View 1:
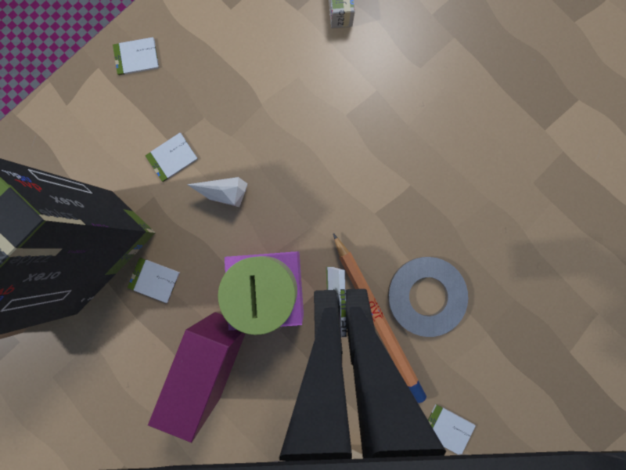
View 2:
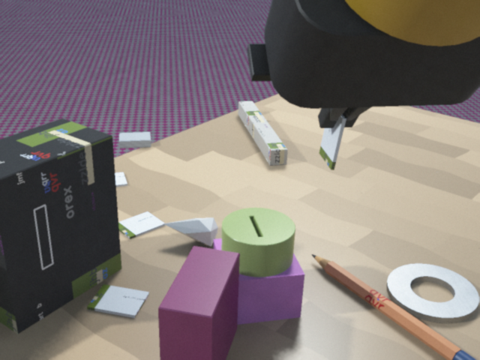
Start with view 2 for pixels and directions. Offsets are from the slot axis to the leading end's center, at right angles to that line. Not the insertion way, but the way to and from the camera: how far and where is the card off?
17.6 mm too far from the camera

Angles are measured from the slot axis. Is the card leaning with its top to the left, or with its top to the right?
Top to the right

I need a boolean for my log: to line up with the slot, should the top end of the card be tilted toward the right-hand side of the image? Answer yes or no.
no

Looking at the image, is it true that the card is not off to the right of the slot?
No

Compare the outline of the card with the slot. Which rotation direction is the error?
Clockwise
